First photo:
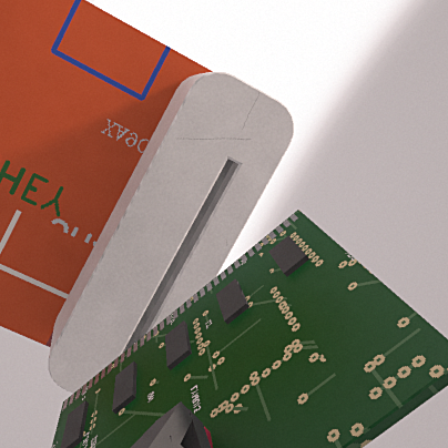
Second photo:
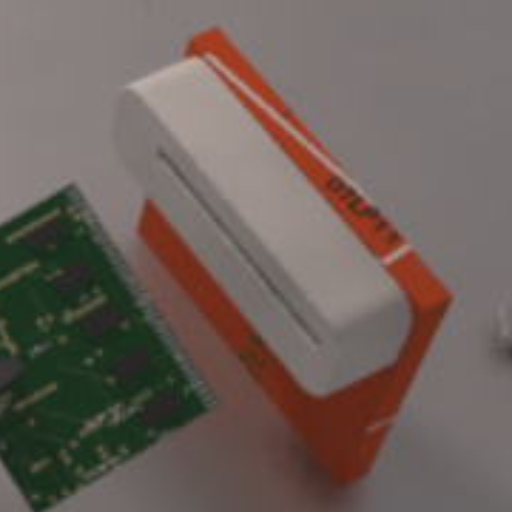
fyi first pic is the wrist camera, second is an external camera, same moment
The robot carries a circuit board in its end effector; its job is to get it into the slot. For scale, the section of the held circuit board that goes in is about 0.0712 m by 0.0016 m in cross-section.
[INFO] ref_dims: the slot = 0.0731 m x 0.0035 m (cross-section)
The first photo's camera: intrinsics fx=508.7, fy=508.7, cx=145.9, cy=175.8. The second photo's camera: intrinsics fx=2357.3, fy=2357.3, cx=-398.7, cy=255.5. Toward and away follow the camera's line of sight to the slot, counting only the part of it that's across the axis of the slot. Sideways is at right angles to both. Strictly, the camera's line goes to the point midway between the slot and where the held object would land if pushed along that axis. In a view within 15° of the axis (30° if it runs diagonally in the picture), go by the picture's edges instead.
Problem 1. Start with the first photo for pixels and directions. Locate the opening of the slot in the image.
(172, 274)

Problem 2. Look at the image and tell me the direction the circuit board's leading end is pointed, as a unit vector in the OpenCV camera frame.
[0.00, -0.19, 0.98]

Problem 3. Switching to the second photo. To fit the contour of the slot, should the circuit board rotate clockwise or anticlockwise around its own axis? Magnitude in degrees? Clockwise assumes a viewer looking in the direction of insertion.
20 degrees anticlockwise

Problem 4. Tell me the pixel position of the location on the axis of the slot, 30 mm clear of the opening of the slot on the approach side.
(143, 288)

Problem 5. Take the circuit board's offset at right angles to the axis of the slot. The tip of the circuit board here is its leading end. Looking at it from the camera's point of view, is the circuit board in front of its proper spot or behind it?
behind

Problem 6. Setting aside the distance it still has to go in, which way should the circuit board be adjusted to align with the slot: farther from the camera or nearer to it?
Nearer

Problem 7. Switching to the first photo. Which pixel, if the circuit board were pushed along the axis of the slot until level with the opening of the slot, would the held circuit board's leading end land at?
(162, 268)

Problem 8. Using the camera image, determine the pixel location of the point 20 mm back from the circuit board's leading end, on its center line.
(184, 358)

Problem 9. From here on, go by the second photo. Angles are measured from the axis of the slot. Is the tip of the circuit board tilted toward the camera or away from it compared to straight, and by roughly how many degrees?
Toward the camera, 2°

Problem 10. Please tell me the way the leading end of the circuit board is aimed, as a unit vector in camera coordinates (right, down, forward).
[0.85, -0.48, 0.22]

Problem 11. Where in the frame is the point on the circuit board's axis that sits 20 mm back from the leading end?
(85, 328)

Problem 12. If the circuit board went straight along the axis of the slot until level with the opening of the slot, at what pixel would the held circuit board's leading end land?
(232, 252)

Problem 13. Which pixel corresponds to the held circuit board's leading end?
(145, 292)

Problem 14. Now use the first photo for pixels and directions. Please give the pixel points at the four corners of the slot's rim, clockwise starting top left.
(228, 158), (239, 164), (119, 384), (108, 379)

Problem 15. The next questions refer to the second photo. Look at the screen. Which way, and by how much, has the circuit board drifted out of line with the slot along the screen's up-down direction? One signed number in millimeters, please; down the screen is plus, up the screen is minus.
+1.3 mm

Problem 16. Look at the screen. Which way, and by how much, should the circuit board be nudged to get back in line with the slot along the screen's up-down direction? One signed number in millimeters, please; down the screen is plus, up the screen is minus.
-1.3 mm

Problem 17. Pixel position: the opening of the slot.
(235, 245)

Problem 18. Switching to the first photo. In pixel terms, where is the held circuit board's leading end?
(178, 311)

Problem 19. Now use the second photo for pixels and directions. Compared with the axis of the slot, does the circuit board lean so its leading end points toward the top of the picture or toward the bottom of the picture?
Up

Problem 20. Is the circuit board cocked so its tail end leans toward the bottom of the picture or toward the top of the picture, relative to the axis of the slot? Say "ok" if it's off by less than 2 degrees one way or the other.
Down
